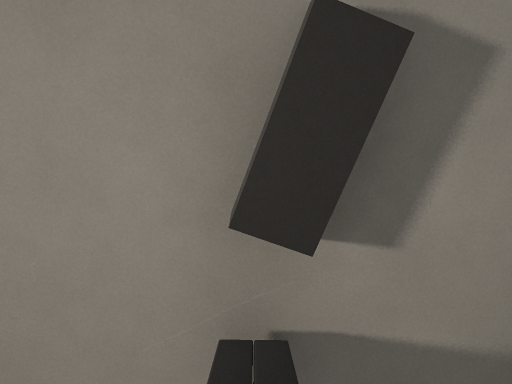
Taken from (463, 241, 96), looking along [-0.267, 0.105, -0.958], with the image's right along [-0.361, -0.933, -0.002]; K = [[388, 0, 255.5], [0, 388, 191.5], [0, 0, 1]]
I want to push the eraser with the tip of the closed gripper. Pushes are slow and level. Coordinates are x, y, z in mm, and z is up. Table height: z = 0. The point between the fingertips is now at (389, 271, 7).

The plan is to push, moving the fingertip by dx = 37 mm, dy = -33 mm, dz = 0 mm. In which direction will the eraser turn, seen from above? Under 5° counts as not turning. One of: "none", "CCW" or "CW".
CCW
